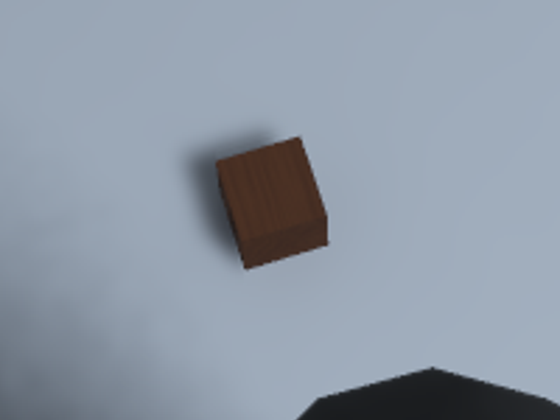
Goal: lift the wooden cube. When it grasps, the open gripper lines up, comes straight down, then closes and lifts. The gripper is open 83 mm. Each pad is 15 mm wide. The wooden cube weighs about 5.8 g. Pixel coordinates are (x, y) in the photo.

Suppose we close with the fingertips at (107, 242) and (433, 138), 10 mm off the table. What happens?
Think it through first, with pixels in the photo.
Way in: clear.
The fingers overlap it by 11 mm from their tips.
Width at the pads: 20 mm
Once gripped, the pads press on it head-on.
Weight: about 5.8 g
Center of mass: (272, 203), 5 mm horizontally from the middle of where it's gripped
The pads can hold that.
Answer: It's held firmly, and lifts cleanly.
